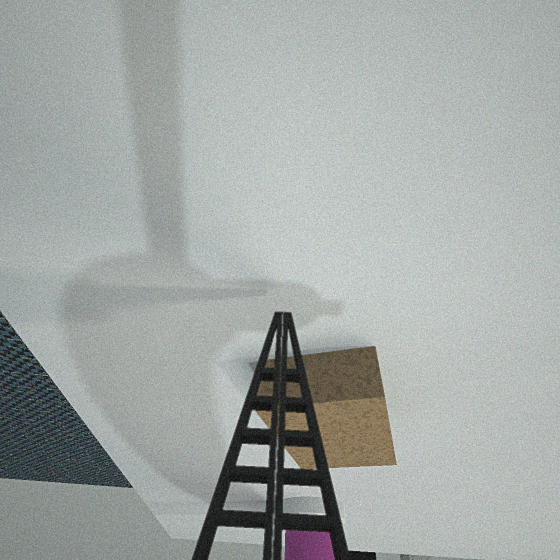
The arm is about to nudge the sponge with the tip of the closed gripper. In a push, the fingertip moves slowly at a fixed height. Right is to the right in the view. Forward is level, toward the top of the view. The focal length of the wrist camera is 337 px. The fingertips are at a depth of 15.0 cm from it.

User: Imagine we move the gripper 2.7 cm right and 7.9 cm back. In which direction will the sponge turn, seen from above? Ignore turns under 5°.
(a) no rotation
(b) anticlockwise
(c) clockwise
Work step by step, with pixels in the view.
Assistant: The push goes from [282, 314] to [325, 398].
In the view, it goes mostly down.
The center of mass is at [332, 416].
The push's line passes through the center of mass.
Pushing down, through the center of mass, slides it with almost no turn.
Answer: a

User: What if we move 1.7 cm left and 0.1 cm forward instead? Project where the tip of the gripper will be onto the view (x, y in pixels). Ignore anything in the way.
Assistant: [245, 312]
